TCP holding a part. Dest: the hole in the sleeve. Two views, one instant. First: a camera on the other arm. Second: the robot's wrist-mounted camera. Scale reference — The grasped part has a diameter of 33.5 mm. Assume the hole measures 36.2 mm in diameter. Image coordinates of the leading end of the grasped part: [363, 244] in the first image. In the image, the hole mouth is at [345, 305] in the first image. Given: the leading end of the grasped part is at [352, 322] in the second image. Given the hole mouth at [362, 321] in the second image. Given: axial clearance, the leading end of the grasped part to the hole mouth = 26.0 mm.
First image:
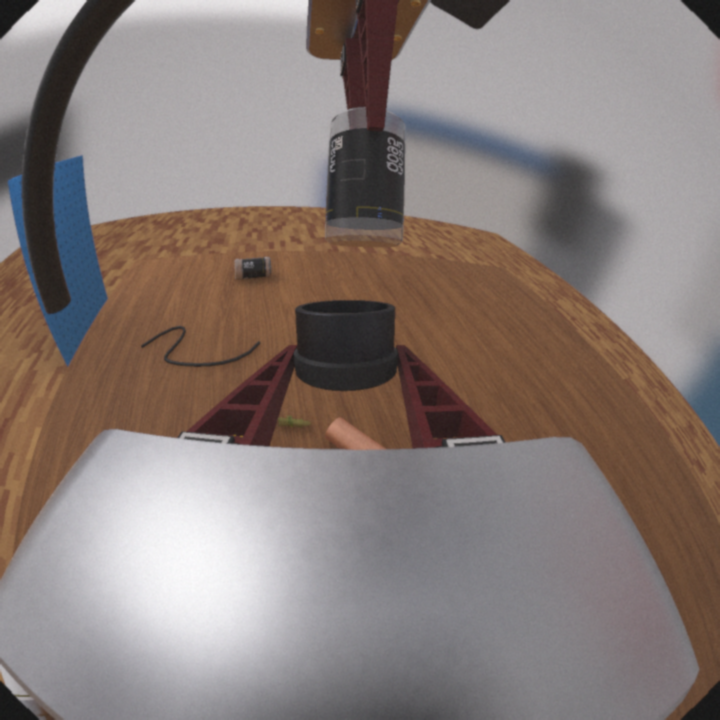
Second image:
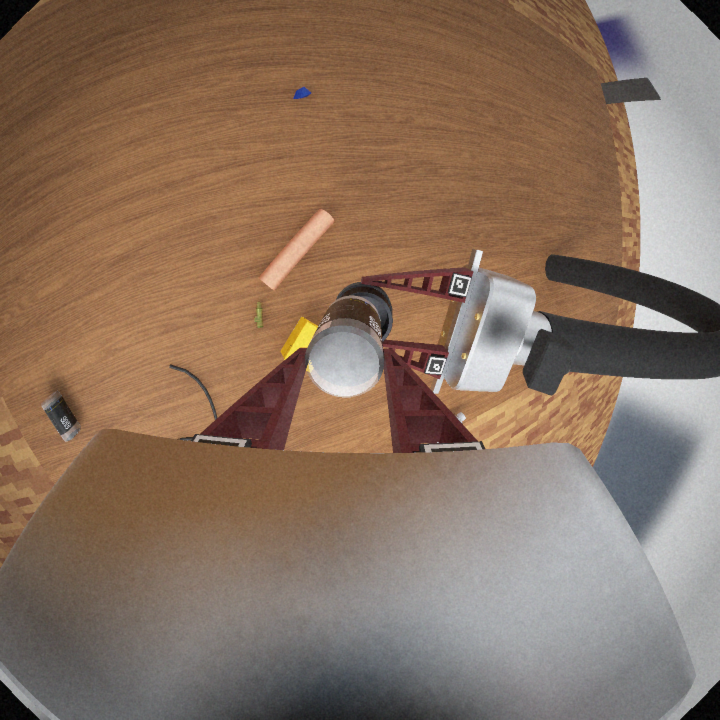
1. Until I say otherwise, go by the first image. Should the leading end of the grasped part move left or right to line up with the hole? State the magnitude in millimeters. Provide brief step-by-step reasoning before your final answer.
Leading end at [363, 244], hole at [345, 305]
Gap along the axis ≈ 26.0 mm
Pushed straight in, it lands at [363, 303]
Its miss has a component of 18.4 px right
Scale that way ≈ 2.34 px/mm
Offset = 18.4 / 2.34 = 7.9 mm
Answer: Left, 7.9 mm

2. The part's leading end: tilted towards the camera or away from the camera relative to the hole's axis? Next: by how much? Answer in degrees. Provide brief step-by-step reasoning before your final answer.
If it were straight, the part would be seen about 93° from end-on
It's seen about 95° from end-on
Its back end leans 95 - 93 = 2° away from the camera, so its leading end points towards the camera
Answer: Towards, 2°

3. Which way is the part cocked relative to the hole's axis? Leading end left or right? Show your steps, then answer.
Leading end at [363, 244]
50 mm back along its center line: [367, 139]
If it were straight, that would be at [363, 137]
The difference has a component of 3.8 px right
At about 2.28 px/mm, that's 3.8 / 2.28 = 1.7 mm
Its back end leans asin(1.7 / 50) = 2° that way, so its leading end points left
Answer: Left

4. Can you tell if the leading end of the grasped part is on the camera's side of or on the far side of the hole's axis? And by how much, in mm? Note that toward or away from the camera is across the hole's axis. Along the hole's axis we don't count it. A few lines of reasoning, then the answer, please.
The first image: leading end at [363, 244], hole at [345, 305]
The second image: leading end at [352, 322], hole at [362, 321]
Let g be the gap along the axis, d the offset away from the first image's camera, and s the offset to the right in the first image
s ≈ 7.8 mm
In the first image it looks 26.7 mm out along the axis: 0.99 g + 0.14 d = 26.7
In the second image it looks -6.2 mm across the axis (right is positive): -0.99 d + 0.16 s = -6.2
Solving: g = 25.9 mm, d = 7.5 mm
Answer: Far side, 7.5 mm

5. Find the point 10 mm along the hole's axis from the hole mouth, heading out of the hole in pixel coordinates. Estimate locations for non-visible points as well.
[345, 281]

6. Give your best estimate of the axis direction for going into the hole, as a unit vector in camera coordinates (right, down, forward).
[0.00, 0.95, 0.32]

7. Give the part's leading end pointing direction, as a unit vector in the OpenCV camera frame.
[-0.03, 0.96, 0.29]

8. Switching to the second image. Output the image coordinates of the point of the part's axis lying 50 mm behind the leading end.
[345, 356]

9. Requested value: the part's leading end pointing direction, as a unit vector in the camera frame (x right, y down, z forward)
[0.04, -0.42, 0.91]

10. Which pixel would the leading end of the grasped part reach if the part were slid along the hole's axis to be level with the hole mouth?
[353, 309]

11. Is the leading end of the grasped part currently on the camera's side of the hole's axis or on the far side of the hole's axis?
Camera's side

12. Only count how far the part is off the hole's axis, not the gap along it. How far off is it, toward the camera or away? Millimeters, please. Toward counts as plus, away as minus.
+8.7 mm

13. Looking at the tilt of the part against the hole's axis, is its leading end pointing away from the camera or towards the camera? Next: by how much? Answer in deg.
Away, 2°

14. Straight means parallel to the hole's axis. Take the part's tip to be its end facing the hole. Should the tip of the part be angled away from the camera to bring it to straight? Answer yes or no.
no
